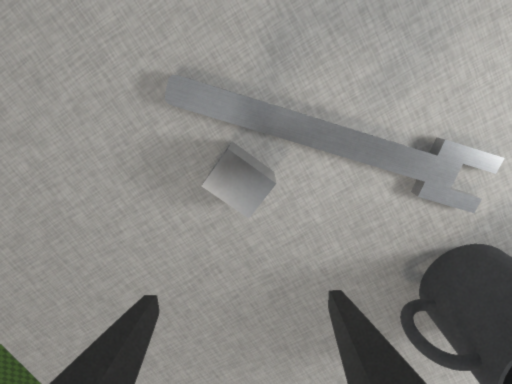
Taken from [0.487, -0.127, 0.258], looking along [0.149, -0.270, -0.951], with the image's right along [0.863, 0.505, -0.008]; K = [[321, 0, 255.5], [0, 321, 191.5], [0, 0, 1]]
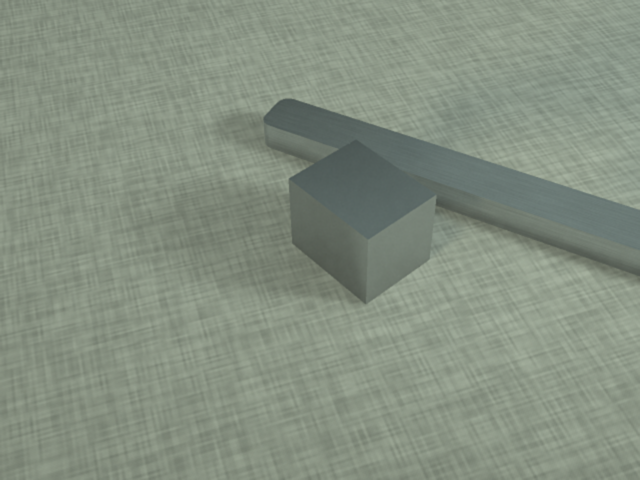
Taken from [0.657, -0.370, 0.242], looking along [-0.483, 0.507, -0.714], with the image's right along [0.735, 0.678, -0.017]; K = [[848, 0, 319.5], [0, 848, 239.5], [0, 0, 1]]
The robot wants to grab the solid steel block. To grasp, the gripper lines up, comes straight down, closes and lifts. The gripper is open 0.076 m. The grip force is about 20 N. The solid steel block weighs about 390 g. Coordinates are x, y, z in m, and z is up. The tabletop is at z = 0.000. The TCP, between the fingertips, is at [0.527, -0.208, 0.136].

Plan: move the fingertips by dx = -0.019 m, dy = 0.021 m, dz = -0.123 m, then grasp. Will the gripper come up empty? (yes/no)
no
